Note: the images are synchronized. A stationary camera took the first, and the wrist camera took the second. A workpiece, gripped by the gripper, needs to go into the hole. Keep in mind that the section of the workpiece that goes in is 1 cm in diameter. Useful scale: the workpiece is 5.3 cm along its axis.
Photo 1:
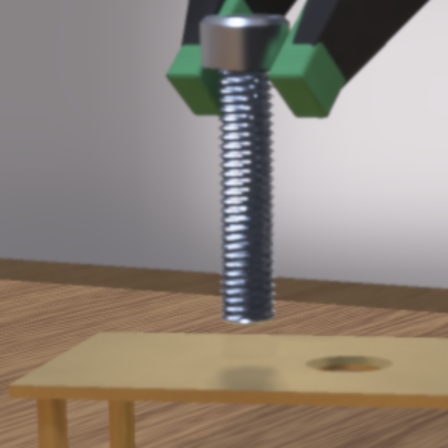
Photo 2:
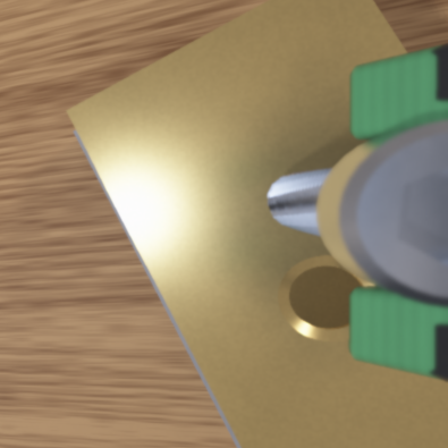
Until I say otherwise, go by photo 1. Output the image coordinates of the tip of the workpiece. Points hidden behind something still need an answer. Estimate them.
(247, 319)
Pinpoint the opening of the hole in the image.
(349, 363)
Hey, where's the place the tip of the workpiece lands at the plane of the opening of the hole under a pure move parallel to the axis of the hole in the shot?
(248, 359)
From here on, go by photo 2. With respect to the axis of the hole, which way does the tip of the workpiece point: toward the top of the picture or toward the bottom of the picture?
Up
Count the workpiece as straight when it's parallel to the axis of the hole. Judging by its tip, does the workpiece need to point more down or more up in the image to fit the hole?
down
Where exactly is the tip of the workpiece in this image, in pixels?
(301, 200)
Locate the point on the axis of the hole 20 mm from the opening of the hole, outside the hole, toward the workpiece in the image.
(378, 319)
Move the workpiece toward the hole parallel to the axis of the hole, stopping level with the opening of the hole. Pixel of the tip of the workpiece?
(289, 201)
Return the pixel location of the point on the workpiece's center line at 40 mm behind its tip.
(396, 208)
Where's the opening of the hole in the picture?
(329, 298)
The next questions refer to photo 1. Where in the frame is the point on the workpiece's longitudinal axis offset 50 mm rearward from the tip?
(245, 35)
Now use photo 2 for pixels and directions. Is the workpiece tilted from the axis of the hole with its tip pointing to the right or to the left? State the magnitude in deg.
Right, 3 deg
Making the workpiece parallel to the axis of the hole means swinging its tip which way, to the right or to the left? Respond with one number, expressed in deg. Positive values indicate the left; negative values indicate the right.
3
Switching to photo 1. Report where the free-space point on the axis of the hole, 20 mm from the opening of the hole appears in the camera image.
(348, 250)
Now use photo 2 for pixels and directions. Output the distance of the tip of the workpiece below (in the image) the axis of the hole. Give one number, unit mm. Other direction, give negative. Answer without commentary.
-17.6
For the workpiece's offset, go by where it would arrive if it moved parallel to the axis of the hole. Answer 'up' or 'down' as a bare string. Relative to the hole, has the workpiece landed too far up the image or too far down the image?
up
